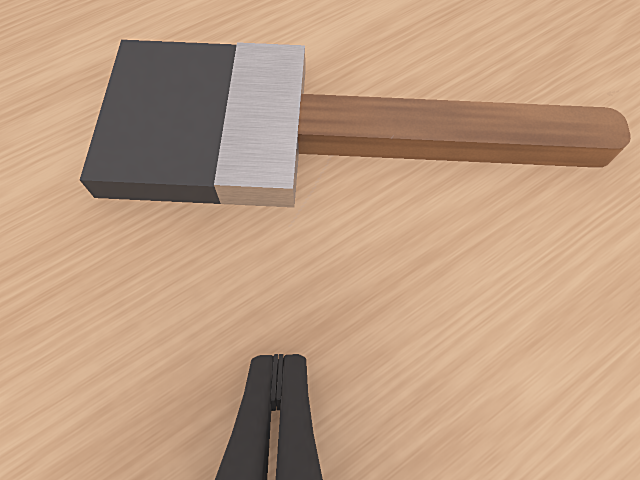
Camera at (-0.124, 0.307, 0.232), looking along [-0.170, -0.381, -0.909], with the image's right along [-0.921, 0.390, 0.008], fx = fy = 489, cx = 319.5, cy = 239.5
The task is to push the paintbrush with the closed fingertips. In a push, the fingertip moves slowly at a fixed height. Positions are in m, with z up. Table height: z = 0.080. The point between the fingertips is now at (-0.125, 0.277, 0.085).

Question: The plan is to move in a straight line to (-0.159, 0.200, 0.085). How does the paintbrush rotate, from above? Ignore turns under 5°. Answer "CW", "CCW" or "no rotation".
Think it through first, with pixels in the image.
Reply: The push goes from (279, 359) to (291, 127).
In the image, it goes mostly up.
The center of mass is at (293, 123).
The push's line passes through the center of mass.
Pushing up, through the center of mass, slides it with almost no turn.
Answer: no rotation

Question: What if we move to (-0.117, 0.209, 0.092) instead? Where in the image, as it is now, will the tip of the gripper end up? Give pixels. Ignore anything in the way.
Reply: (181, 175)

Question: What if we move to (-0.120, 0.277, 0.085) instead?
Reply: (263, 365)
